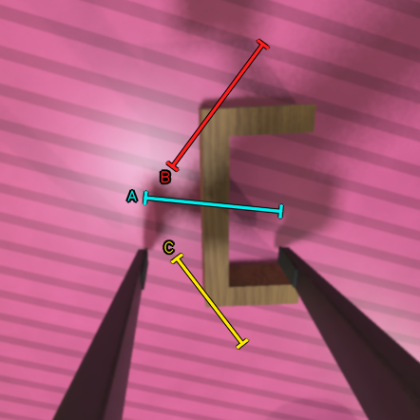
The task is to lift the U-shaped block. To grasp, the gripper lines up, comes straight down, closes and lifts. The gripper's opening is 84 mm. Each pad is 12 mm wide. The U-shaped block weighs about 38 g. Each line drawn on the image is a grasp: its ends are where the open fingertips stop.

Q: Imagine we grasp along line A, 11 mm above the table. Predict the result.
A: It's held firmly, and lifts cleanly.
